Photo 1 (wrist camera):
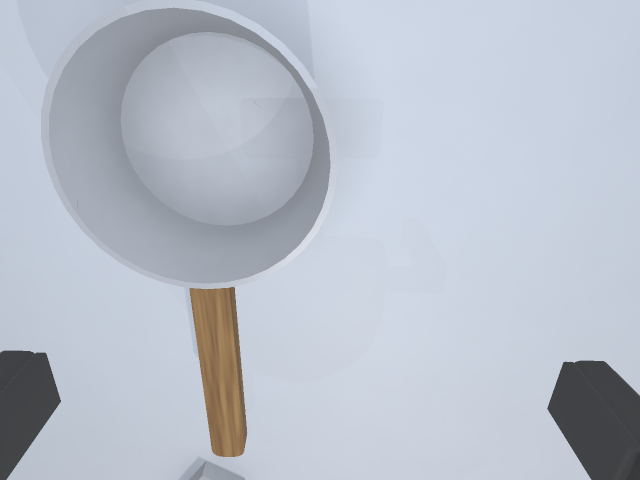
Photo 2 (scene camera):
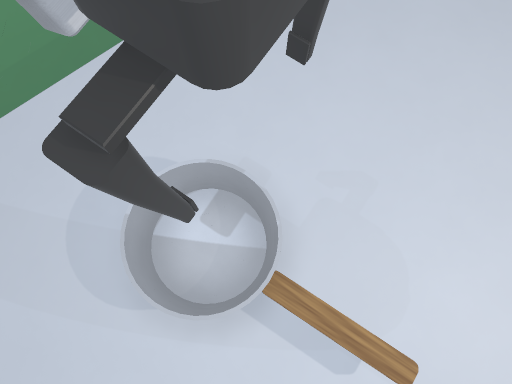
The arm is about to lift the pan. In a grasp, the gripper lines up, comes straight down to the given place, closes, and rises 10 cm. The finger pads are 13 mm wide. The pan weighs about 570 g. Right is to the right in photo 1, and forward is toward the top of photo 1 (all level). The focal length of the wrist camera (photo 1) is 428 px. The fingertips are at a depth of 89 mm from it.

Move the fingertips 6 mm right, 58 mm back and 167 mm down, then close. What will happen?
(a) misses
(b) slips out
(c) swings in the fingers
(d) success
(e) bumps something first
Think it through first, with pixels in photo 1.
Open fingertips: (238, 255) and (405, 258)
Their height above the table: 26 mm
Way in: a finger hits the pan at (223, 286).
Answer: e

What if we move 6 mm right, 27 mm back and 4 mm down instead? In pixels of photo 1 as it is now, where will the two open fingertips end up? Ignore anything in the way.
(120, 448) and (546, 454)

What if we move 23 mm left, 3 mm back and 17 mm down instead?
(2, 336) and (427, 344)

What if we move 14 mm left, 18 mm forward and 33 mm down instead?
(51, 234) and (453, 243)

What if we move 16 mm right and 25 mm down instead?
(169, 307) and (566, 314)

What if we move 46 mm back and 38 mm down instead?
(154, 401) and (465, 405)

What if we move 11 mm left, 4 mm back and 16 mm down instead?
(50, 341) and (472, 348)
